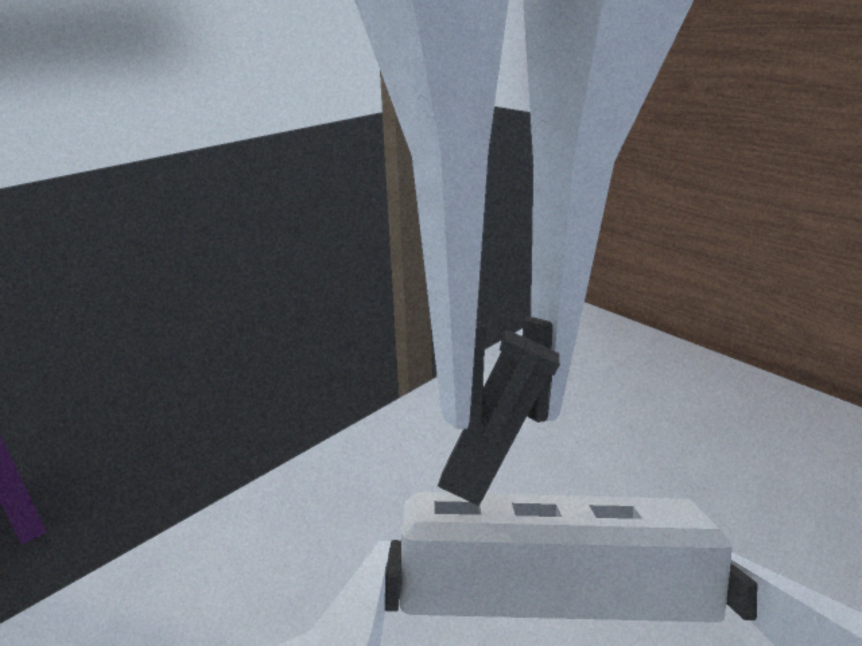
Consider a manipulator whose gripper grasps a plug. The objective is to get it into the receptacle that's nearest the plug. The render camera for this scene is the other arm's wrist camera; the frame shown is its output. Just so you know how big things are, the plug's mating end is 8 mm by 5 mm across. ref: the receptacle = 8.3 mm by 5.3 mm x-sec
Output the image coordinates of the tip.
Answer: (459, 489)
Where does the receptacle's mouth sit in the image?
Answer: (457, 507)
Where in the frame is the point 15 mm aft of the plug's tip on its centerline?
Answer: (494, 420)
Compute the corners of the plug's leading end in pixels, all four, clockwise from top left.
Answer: (441, 472), (482, 491), (478, 507), (436, 487)
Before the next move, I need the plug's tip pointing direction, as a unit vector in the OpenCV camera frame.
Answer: [-0.38, 0.86, 0.34]
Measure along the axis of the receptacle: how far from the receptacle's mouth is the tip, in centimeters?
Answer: 0.45 cm
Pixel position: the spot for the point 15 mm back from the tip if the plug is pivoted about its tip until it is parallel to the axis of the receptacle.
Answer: (462, 407)
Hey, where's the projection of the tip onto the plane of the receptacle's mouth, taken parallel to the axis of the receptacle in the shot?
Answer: (458, 513)
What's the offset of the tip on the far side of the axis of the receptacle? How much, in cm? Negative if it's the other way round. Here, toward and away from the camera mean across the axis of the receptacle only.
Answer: -0.23
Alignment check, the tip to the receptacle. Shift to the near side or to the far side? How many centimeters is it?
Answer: far side, 0.23 cm
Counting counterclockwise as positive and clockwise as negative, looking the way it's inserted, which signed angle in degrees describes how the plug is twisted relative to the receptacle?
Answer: -9.1°
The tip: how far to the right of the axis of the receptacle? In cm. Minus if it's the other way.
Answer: 0.03
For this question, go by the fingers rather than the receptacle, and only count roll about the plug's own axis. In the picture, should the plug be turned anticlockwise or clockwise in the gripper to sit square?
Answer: anticlockwise
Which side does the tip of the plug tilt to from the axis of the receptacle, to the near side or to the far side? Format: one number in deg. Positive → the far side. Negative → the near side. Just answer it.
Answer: 11.7
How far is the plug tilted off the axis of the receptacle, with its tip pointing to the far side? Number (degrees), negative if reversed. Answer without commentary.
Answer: 11.7
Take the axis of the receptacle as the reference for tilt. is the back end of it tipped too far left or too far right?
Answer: right
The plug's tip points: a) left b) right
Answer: a
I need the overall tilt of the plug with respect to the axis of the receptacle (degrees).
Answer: 24.2°
